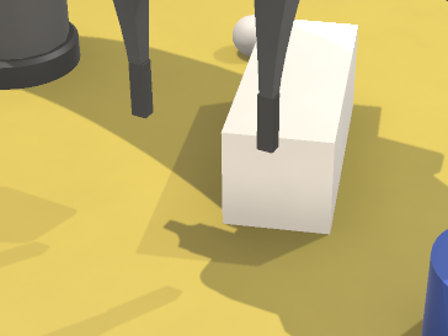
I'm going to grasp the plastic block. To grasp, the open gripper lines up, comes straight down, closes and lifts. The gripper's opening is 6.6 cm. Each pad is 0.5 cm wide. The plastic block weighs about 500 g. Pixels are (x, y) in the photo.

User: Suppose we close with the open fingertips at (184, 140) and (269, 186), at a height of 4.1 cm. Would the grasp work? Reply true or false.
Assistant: false
